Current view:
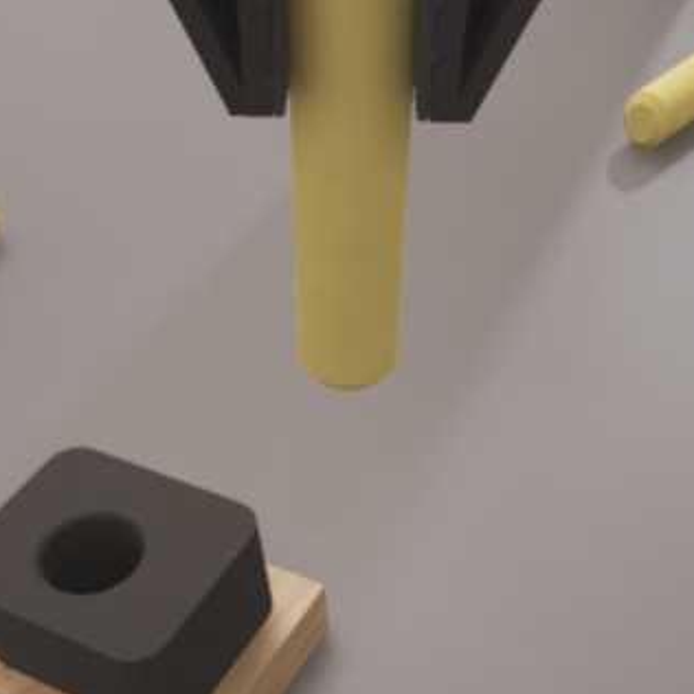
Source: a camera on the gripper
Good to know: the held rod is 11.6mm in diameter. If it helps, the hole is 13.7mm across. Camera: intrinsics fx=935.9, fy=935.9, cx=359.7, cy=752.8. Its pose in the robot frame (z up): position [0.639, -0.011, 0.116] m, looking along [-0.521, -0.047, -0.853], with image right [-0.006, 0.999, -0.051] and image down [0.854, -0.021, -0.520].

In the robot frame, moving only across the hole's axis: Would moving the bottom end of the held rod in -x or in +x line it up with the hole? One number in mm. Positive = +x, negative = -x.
9.6

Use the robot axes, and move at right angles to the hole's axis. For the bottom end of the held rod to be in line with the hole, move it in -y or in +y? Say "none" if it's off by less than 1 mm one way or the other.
-y

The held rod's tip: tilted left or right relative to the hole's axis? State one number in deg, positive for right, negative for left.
-5

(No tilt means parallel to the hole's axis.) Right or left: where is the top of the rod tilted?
right

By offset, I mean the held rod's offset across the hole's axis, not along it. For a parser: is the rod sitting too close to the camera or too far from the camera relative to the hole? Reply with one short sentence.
It is too far from the camera.

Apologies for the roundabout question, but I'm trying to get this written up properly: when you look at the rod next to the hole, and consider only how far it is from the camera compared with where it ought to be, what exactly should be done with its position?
Move it closer to the camera

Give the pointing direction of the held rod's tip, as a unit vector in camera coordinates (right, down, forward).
[-0.02, 0.58, 0.82]

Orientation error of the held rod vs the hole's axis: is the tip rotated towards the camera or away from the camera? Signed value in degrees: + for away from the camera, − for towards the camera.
-3

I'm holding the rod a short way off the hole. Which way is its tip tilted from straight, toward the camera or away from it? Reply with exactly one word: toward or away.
toward

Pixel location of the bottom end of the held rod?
(347, 370)

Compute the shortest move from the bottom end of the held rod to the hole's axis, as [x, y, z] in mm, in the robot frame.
[9.6, -34.9, 0.0]

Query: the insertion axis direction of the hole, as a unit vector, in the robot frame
[0.00, 0.00, -1.00]

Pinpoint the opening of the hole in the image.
(90, 552)

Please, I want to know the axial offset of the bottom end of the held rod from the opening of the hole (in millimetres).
18.8 mm

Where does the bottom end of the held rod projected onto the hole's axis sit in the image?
(41, 437)

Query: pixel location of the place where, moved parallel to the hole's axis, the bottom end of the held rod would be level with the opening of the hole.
(355, 491)
